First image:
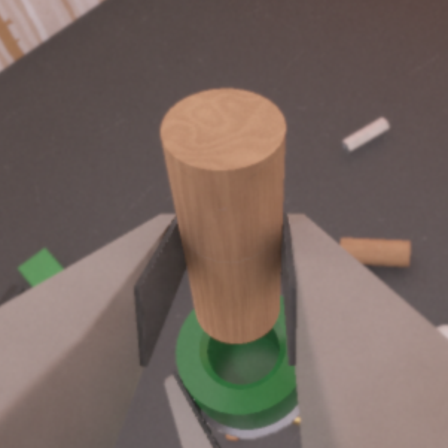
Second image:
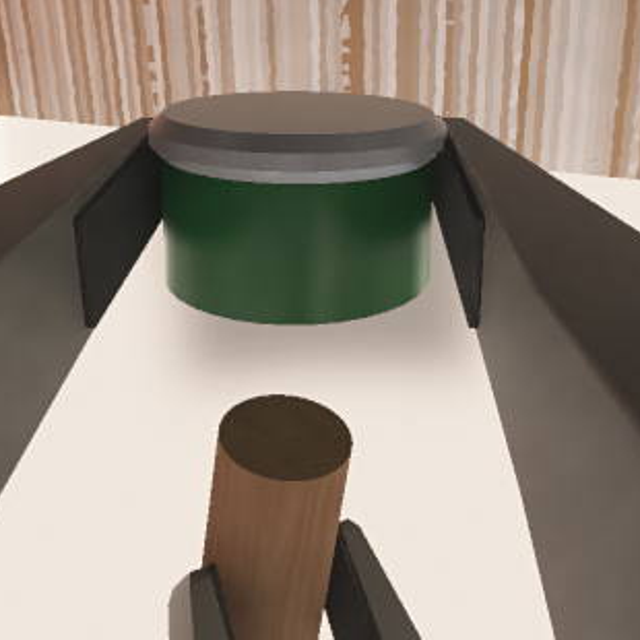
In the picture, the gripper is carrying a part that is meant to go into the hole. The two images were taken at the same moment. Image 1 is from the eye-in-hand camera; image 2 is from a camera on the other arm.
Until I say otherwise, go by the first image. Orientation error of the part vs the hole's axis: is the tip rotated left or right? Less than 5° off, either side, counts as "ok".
left
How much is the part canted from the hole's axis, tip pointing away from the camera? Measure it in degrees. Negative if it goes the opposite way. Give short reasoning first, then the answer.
Tip at (237, 305)
50 mm back along its center line: (225, 152)
If it were straight, that would be at (199, 179)
The difference has a component of 19.7 px away from the camera
At about 4.44 px/mm, that's 19.7 / 4.44 = 4.4 mm
Its back end leans asin(4.4 / 50) = 5° that way, so its tip points towards the camera
Answer: -5
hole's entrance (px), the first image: (242, 346)
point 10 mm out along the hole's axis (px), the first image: (238, 332)
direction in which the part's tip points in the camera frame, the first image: [0.00, 0.62, 0.78]
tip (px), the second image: (286, 434)
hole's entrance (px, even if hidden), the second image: (298, 268)
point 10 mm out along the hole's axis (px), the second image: (298, 330)
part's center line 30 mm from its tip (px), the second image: (262, 590)
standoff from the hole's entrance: 26.7 mm
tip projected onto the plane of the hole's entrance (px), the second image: (286, 270)
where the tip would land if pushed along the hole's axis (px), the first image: (249, 345)
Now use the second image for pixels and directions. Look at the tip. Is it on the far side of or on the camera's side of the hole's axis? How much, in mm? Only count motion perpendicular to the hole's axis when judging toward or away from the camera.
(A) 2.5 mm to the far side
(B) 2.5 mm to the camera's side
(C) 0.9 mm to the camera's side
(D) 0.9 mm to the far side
C
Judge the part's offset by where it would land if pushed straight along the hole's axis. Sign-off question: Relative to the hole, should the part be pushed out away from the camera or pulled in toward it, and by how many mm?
Out away from the camera, 0.9 mm
